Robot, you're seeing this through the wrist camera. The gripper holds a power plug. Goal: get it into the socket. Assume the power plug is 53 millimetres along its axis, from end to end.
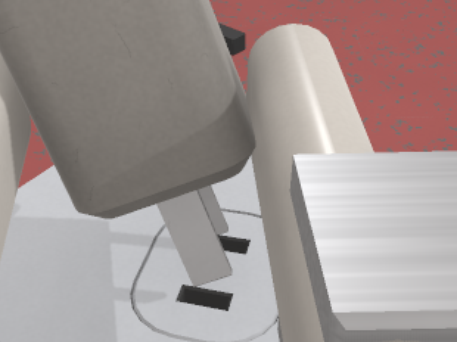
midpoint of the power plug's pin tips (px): [212, 256]
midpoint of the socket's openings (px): [214, 269]
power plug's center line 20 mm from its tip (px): [166, 150]
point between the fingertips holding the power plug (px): [136, 93]
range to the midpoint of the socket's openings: 12.6 cm
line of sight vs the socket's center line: 46.1 deg
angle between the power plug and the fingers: 104.0 deg
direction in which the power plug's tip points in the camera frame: [0.37, 0.89, 0.27]
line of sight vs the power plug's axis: 59.8 deg
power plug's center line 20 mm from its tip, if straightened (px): [206, 155]
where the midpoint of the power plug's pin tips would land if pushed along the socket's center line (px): [213, 272]
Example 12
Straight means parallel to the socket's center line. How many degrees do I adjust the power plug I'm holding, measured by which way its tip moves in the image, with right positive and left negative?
-17.9°
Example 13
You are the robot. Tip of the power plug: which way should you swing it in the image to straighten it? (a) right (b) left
b
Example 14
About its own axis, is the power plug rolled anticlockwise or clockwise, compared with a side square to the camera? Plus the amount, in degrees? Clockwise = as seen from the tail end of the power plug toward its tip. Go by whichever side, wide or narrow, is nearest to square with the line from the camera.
11.3 deg clockwise
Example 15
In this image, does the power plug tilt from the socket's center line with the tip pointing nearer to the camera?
yes
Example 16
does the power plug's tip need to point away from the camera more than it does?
yes
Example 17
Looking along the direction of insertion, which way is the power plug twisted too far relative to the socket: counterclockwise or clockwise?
counterclockwise
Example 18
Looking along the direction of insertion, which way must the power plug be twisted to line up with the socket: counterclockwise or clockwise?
clockwise
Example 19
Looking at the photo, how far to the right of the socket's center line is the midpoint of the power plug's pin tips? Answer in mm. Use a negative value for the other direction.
0
